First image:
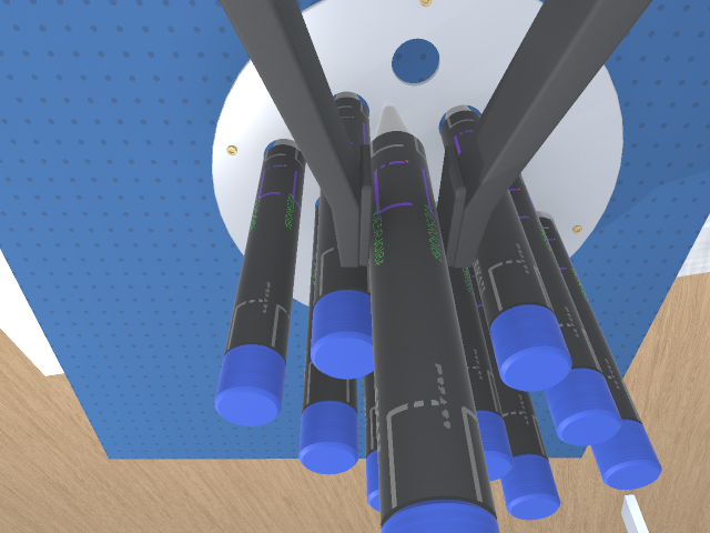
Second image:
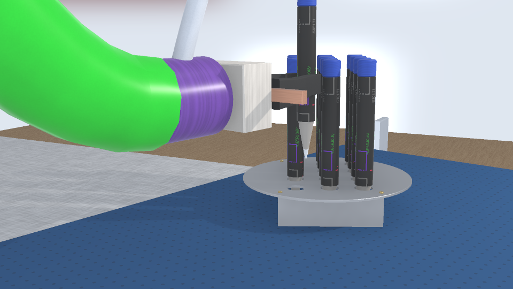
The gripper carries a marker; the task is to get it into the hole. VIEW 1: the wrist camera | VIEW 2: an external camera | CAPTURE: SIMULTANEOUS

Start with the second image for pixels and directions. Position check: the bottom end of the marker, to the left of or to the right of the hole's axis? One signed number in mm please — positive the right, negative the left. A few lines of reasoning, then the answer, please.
Leading end at (305, 158), hole at (295, 187)
Gap along the axis ≈ 30.1 mm
Pushed straight in, it lands at (305, 190)
Its miss has a component of 9.8 px to the right
Scale that way ≈ 1.08 px/mm
Offset = 9.8 / 1.08 = 9.1 mm
=> +9.1
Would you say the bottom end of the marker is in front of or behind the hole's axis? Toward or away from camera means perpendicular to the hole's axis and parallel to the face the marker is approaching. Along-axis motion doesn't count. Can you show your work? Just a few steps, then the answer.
The second image: leading end at (305, 158), hole at (295, 187)
The first image: leading end at (388, 100), hole at (415, 62)
Let g be the gap along the axis, d the offset away from the second image's camera, and s the offset to the right in the second image
s ≈ 9.1 mm
In the second image it looks 27.0 mm out along the axis: 0.96 g + 0.28 d = 27.0
In the first image it looks 8.7 mm out along the axis: 0.4 g + 0.86 d + 0.32 s = 8.7
Solving: g = 30.3 mm, d = -7.3 mm
=> In front
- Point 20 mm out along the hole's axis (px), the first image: (421, 87)
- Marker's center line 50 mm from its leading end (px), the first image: (398, 190)
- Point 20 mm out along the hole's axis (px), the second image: (295, 167)
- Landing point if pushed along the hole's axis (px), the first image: (383, 62)
